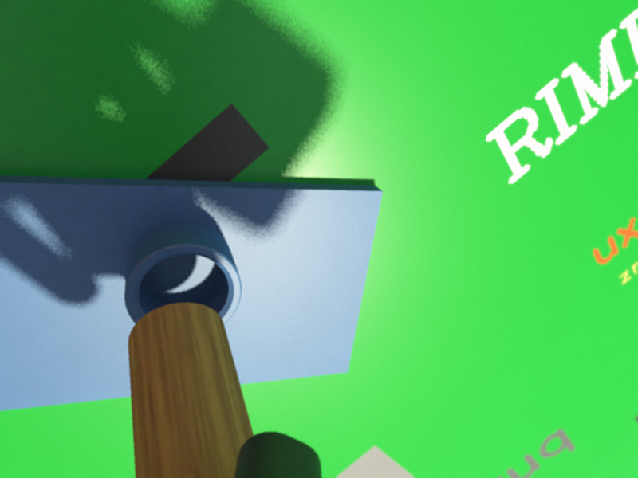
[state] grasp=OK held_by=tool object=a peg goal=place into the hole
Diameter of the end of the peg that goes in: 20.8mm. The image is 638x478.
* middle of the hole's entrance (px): x=185, y=295
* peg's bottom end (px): x=178, y=337
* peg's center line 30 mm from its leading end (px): x=198, y=459
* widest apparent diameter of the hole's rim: 92 px
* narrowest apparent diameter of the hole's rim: 75 px
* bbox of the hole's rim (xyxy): [138, 256, 229, 332]
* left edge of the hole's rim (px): x=138, y=302
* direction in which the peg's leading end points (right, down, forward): [-0.33, -0.57, 0.75]
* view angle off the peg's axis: 46°
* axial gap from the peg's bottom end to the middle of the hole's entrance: 10.8 mm
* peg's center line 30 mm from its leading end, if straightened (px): x=188, y=442
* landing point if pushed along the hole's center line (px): x=175, y=311

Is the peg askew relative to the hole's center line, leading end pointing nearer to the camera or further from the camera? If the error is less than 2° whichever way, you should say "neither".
nearer

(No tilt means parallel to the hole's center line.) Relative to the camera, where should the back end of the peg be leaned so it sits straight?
Toward the camera

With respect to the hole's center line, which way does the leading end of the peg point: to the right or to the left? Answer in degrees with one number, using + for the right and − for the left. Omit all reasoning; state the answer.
-2

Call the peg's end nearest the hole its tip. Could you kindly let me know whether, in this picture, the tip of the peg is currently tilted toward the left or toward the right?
The tip is tilted toward the left.

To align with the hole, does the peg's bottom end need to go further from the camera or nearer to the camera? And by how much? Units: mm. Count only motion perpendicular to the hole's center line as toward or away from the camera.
nearer, 3.9 mm

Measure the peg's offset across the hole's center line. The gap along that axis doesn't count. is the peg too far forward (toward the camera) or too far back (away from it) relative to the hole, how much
too far back, 3.9 mm
